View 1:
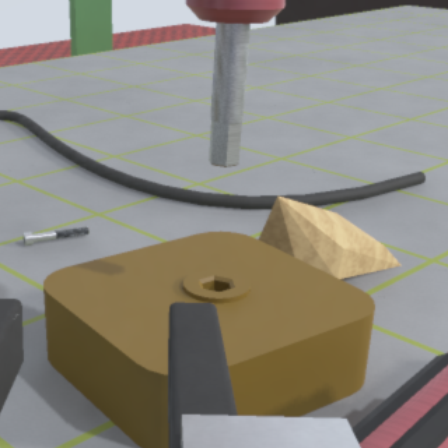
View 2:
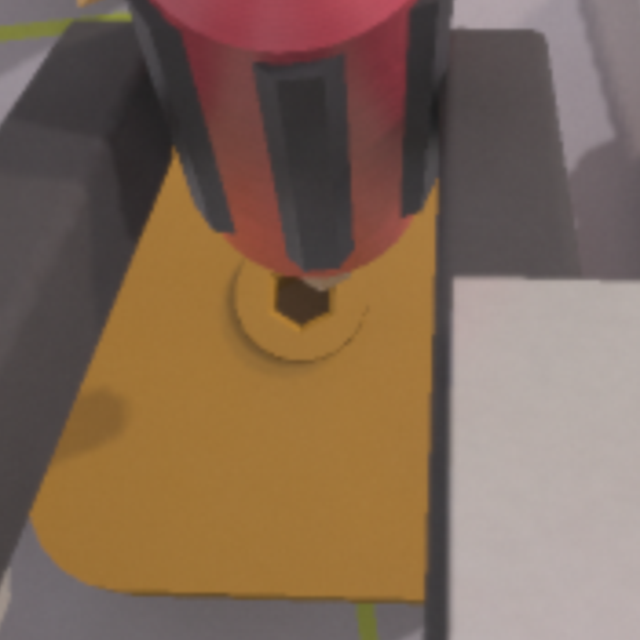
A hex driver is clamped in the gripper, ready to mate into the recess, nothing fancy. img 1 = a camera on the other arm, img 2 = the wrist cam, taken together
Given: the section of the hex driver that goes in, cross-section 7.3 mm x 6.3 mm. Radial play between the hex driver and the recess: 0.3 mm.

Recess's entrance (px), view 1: (216, 283)
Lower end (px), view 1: (223, 163)
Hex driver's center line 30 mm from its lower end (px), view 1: (233, 25)
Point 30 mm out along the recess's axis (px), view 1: (221, 167)
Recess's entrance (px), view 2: (301, 294)
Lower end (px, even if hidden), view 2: (323, 260)
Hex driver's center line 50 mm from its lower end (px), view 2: (307, 113)
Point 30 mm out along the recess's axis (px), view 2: (294, 243)
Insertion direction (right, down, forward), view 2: [-0.03, 0.32, 0.95]
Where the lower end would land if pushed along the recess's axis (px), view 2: (327, 313)
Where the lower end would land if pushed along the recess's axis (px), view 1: (217, 290)
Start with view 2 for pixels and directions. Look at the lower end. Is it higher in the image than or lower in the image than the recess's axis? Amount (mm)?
Lower, 2 mm
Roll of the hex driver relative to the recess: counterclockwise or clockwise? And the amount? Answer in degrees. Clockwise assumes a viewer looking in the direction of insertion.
0°
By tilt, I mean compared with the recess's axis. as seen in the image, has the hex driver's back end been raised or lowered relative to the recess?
it's been raised.
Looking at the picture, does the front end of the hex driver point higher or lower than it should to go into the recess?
lower
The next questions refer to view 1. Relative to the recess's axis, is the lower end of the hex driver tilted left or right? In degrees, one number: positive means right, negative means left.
-1
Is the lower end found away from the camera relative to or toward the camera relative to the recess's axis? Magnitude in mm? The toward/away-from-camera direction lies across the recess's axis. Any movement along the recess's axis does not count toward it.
Toward, 4 mm
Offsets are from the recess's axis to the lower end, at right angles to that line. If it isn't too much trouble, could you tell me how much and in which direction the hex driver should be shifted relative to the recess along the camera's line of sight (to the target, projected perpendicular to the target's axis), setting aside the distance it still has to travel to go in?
4 mm away from the camera
